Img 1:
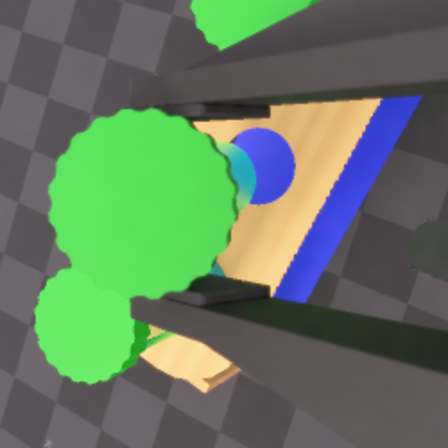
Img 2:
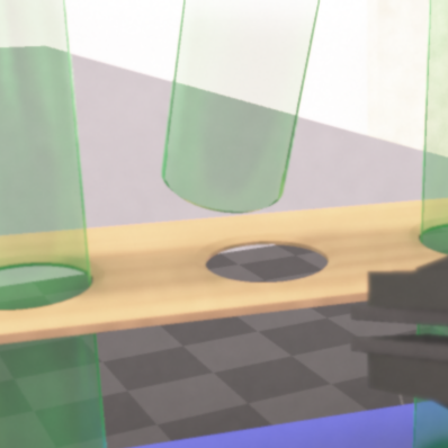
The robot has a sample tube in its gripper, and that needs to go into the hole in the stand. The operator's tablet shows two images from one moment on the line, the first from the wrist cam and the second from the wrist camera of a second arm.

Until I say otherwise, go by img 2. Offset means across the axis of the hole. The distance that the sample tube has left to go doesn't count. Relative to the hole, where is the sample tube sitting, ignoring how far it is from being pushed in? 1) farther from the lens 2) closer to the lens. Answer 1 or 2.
1
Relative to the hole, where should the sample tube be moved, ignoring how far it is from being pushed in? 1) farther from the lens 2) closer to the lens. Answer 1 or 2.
2
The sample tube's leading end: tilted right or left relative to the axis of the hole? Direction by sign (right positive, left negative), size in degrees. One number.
-10.1
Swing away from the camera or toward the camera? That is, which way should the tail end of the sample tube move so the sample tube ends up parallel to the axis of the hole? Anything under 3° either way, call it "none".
away
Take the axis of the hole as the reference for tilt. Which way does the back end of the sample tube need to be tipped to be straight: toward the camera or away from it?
The back end needs to be tipped away from the camera.
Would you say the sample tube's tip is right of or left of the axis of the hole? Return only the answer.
left
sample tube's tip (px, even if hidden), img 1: (216, 179)
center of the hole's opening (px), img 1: (256, 166)
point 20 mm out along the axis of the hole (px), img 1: (232, 166)
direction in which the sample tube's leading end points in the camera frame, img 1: [0.19, 0.00, 0.98]
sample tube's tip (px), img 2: (222, 184)
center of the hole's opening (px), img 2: (267, 256)
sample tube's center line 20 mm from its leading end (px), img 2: (239, 81)
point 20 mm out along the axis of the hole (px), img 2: (264, 149)
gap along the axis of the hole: 13 mm
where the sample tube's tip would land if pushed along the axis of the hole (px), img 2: (225, 252)
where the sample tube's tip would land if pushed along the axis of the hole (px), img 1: (233, 178)
